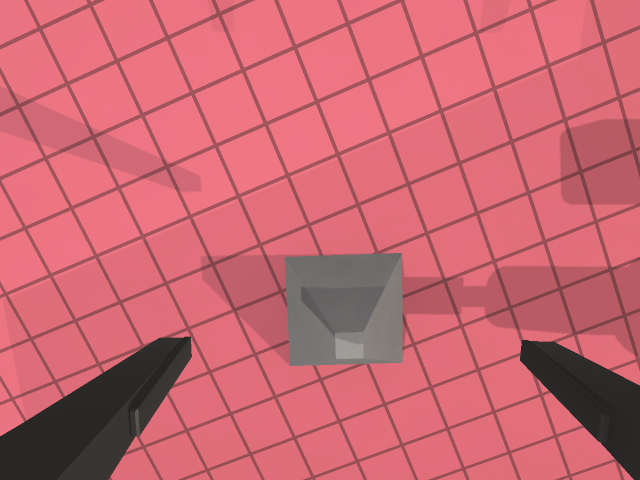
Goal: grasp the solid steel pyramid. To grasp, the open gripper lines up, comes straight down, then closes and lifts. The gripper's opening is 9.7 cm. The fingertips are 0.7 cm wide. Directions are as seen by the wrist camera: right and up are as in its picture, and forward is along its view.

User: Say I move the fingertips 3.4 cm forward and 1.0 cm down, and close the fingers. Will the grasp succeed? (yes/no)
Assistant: no

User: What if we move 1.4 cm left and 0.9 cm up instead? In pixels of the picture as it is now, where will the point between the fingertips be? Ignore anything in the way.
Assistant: (308, 318)

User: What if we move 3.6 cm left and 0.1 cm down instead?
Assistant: (235, 353)

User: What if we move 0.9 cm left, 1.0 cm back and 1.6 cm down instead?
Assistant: (325, 415)

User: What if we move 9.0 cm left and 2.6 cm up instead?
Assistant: (52, 261)

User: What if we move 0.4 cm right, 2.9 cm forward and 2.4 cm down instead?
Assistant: (360, 394)

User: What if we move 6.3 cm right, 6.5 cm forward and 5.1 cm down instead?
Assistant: (486, 426)

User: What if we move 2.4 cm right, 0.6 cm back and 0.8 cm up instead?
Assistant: (442, 324)
